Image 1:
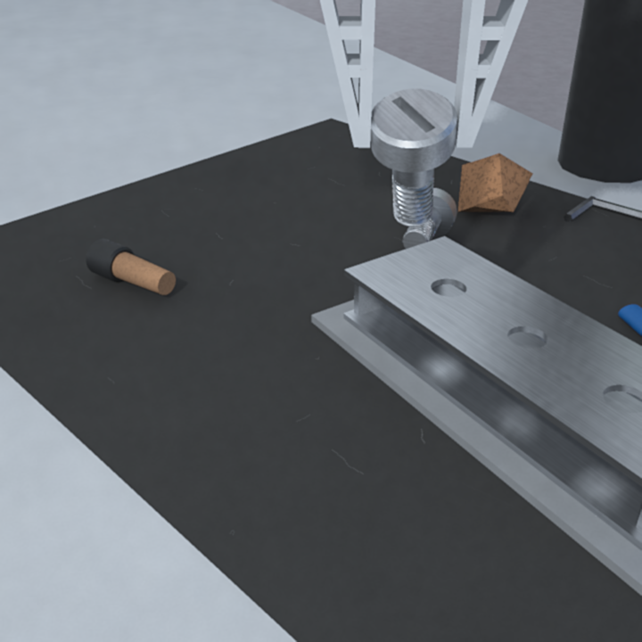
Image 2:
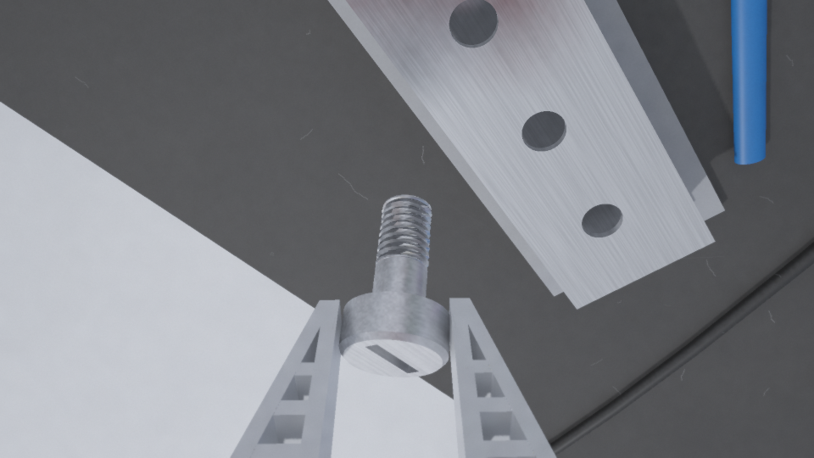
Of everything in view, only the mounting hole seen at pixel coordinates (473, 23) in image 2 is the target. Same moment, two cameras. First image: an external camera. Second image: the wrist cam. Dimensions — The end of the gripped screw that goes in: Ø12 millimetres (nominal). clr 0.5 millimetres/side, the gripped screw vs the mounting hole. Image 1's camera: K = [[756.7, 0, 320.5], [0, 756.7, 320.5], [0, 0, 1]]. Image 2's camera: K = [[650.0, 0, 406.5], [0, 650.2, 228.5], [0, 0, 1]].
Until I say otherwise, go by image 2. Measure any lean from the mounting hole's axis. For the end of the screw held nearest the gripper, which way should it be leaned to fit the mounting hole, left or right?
right
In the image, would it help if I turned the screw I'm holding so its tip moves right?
No
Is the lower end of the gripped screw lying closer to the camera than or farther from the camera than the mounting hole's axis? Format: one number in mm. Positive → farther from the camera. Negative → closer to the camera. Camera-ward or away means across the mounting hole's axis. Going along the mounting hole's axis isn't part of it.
+27
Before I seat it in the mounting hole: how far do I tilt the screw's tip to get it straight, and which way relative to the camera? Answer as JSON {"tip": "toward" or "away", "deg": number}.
{"tip": "away", "deg": 22}
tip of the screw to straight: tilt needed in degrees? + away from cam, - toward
+22°
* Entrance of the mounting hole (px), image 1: [448, 287]
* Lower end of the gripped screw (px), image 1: [413, 212]
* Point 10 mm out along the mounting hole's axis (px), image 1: [451, 263]
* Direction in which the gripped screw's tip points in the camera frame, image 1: [0.10, 0.56, 0.82]
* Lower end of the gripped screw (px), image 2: [407, 208]
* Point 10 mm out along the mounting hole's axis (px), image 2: [477, 35]
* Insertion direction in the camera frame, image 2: [-0.01, -0.57, 0.82]
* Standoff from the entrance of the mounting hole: 43 mm
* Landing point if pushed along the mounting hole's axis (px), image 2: [406, 127]
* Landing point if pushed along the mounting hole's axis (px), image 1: [404, 332]
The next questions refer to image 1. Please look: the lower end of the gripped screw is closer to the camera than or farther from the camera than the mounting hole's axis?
Closer
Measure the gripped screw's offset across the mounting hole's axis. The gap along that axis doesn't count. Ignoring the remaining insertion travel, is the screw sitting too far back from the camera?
No.
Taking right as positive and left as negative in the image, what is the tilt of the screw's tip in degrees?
2°
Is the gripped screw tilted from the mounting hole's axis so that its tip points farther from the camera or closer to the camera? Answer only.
Farther
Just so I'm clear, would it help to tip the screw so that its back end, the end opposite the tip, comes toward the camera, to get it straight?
No
